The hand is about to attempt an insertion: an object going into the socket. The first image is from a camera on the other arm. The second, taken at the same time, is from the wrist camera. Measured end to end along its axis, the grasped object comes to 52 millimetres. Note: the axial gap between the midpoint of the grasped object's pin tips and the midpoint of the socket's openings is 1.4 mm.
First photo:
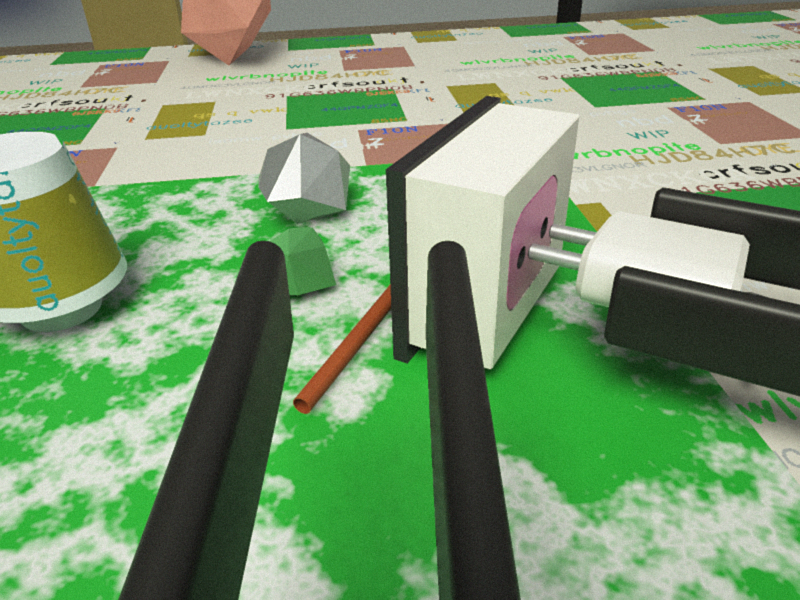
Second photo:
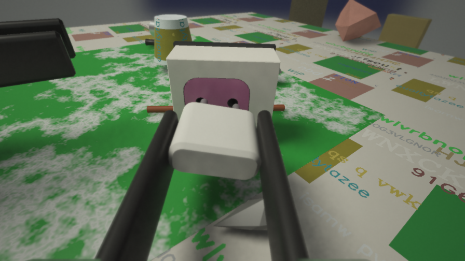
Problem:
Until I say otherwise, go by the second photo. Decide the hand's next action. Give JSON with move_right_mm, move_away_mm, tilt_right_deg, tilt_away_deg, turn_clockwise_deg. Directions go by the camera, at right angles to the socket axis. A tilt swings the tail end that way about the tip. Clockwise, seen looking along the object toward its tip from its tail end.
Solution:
{"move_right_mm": -2.2, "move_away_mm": 0.1, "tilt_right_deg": 0, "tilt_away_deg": 0, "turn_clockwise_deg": -9}

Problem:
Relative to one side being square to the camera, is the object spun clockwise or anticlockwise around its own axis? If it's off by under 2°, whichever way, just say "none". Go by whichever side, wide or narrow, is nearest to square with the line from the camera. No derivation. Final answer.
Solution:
clockwise

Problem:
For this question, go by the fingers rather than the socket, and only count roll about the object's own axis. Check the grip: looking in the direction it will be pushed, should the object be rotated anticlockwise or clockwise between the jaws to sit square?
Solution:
It should be rotated anticlockwise between the jaws.

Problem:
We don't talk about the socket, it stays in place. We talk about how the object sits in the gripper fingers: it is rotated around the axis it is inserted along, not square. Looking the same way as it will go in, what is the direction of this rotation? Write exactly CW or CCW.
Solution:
CW

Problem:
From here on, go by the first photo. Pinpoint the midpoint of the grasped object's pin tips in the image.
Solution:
[540, 240]

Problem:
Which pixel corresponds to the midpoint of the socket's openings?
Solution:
[533, 242]

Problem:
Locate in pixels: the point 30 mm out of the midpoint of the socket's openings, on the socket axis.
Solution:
[643, 266]

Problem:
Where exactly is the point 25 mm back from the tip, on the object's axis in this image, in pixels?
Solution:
[630, 260]

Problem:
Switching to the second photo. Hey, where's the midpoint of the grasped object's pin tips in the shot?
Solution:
[220, 104]

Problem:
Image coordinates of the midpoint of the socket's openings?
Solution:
[216, 102]

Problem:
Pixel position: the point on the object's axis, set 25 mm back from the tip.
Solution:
[218, 128]

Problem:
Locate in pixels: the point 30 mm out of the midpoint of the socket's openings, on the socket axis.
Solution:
[213, 132]

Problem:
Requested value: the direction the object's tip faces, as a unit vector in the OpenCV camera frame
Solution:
[0.00, -0.58, 0.81]

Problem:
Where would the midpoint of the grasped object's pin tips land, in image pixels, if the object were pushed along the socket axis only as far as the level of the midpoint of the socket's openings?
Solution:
[220, 102]

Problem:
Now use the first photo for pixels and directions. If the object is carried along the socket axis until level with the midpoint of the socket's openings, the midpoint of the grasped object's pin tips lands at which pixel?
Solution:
[535, 239]

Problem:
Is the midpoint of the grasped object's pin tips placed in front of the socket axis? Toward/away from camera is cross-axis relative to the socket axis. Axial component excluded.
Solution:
no
